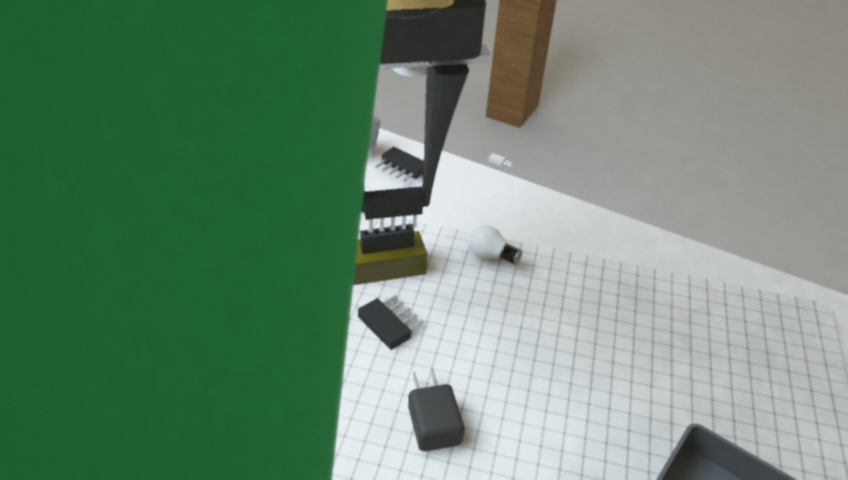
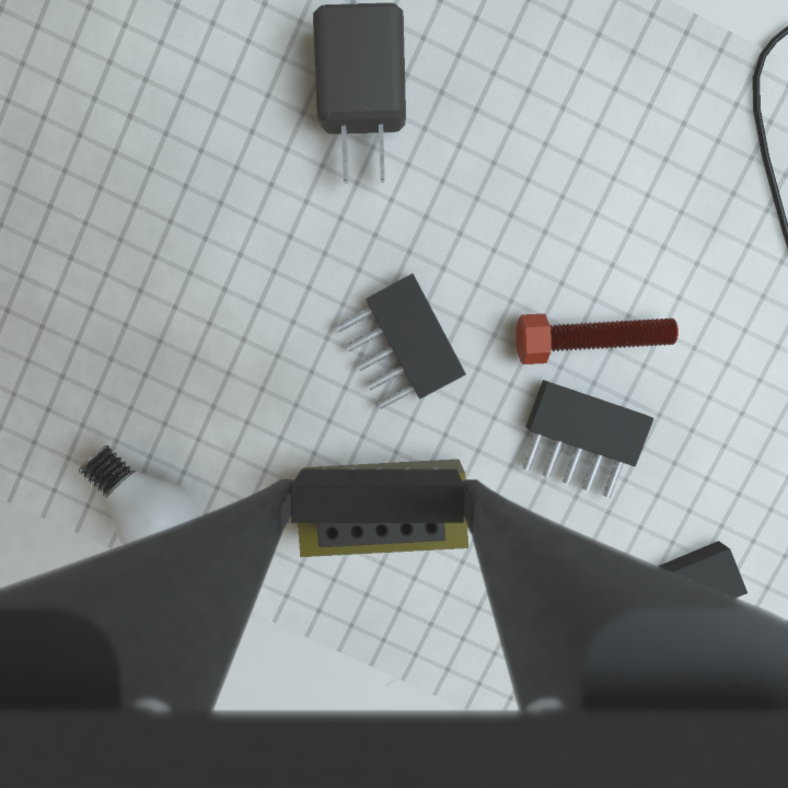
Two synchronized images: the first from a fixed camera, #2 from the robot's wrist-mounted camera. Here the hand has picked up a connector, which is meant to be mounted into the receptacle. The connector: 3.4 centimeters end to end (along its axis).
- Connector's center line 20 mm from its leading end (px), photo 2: (378, 490)

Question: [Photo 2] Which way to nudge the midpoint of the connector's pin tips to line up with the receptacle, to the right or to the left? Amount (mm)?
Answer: Left, 0.2 mm
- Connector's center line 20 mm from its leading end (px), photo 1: (393, 207)
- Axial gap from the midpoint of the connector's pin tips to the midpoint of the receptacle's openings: 23.0 mm

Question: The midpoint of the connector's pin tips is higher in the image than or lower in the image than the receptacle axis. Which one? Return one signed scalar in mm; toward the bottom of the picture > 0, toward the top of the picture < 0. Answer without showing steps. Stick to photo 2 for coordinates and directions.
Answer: -24.2

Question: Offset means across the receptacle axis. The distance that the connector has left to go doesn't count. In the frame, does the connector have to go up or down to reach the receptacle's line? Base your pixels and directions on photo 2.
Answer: It has to go down in the frame.

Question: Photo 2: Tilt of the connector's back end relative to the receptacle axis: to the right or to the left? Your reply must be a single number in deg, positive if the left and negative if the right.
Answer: 0

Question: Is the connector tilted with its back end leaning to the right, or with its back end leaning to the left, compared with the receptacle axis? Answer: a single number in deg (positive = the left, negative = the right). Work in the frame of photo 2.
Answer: 0
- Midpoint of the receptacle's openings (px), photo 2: (381, 530)
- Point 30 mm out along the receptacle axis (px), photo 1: (387, 200)
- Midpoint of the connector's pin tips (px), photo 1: (392, 228)
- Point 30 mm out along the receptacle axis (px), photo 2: (379, 564)
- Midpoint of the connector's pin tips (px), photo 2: (380, 473)

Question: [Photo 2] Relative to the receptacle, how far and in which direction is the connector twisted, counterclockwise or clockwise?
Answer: It's twisted 3° clockwise.

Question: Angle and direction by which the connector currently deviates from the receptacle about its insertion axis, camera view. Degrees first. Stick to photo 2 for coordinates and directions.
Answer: 3° clockwise
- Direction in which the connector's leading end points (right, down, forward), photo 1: [-0.05, 0.74, 0.67]
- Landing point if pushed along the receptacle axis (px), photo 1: (392, 251)
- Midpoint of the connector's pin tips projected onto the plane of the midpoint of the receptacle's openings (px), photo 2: (381, 456)
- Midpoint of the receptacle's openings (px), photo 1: (387, 230)

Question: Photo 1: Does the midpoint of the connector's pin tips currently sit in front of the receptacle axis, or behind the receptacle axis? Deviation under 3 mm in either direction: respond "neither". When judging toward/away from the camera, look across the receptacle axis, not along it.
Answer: In front
